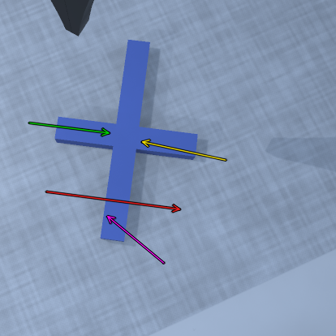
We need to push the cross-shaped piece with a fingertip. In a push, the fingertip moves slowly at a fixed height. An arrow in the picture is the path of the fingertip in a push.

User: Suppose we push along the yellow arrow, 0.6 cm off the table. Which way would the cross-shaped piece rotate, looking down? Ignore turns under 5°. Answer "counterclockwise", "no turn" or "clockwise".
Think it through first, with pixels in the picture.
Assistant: The push goes from (225, 160) to (142, 141).
In the picture, it goes mostly left.
The center of mass is at (126, 138).
The push's line passes through the center of mass.
Pushing left, through the center of mass, slides it with almost no turn.
Answer: no turn
